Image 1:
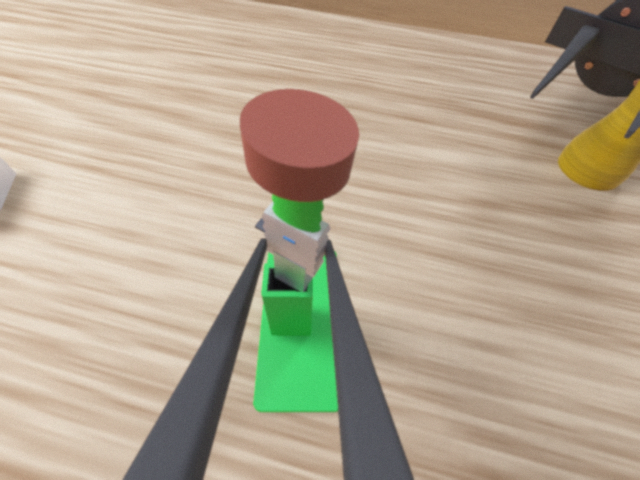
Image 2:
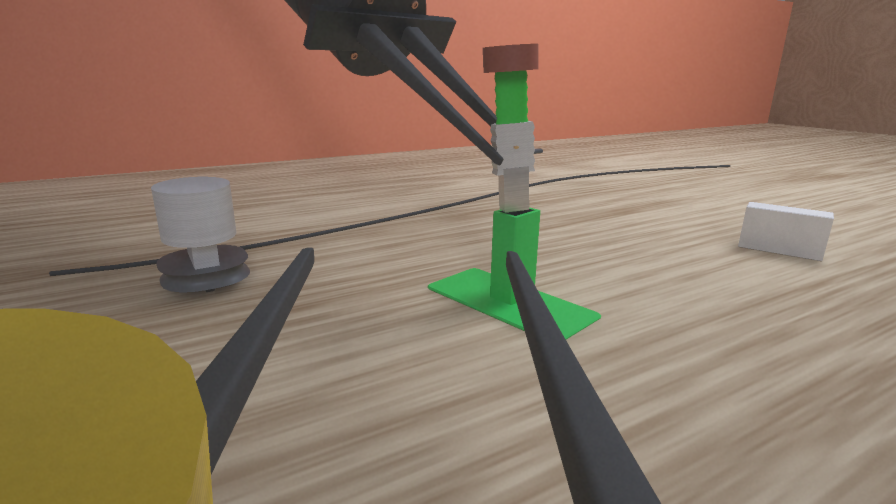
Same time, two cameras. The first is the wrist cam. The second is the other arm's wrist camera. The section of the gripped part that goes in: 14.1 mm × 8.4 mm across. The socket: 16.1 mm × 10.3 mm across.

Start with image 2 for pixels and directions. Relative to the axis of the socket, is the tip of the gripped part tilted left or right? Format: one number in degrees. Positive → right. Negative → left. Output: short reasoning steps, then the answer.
Tip at (514, 209)
50 mm back along its center line: (511, 115)
If it were straight, that would be at (519, 114)
The difference has a component of 7.5 px left
At about 1.97 px/mm, that's 7.5 / 1.97 = 3.8 mm
Its upper end leans asin(3.8 / 50) = 4° that way, so its tip points right
Final answer: 4

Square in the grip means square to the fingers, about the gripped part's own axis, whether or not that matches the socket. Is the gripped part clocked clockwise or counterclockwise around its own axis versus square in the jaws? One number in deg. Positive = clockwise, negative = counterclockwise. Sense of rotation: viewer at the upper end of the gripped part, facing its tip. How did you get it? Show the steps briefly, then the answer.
Across its tip, its midline runs from (502, 211) to (525, 207)
Square in the fingers, that would run from (506, 212) to (521, 206)
So it's rolled about 30° clockwise
Final answer: 30

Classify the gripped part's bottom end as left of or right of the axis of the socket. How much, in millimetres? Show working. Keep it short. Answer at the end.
Tip at (514, 209), socket at (517, 210)
Gap along the axis ≈ 1.3 mm
Pushed straight in, it lands at (514, 211)
Its miss has a component of 2.9 px left
Scale that way ≈ 1.84 px/mm
Offset = 2.9 / 1.84 = 1.6 mm
Final answer: left, 1.6 mm

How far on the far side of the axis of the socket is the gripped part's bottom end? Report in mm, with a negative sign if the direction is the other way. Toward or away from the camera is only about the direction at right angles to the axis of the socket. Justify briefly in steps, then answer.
Image 2: tip at (514, 209), socket at (517, 210)
Image 1: tip at (294, 277), socket at (287, 279)
Let g be the gap along the axis, d the offset away from image 2's camera, and s the offset to the right in image 2
s ≈ -1.6 mm
In image 2 it looks 0.7 mm out along the axis: 0.97 g + 0.26 d = 0.7
In image 1 it looks 2.7 mm across the axis (right is positive): -0.86 d - 0.5 s = 2.7
Solving: g = 1.3 mm, d = -2.2 mm
Final answer: -2.2

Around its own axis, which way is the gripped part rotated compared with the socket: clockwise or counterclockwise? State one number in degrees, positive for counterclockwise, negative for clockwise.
-30

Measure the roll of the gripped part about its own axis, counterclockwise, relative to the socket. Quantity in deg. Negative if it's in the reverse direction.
-30

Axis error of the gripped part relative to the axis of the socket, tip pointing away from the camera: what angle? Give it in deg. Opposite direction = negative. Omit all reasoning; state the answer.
0

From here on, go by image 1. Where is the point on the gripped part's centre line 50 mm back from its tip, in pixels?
(296, 210)

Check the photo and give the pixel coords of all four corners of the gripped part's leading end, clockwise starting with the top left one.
(285, 263), (311, 278), (302, 292), (276, 277)

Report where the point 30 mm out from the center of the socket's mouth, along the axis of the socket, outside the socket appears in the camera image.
(284, 240)

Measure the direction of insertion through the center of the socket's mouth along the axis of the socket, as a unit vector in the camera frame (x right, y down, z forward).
[-0.04, 0.57, 0.82]

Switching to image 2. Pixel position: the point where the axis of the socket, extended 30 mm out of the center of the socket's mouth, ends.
(520, 156)

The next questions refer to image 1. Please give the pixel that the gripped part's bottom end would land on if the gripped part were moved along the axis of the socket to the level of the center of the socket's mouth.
(294, 279)

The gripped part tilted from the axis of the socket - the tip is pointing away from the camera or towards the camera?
away

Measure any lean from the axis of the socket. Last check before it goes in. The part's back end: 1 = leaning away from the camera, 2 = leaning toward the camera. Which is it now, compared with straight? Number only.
2
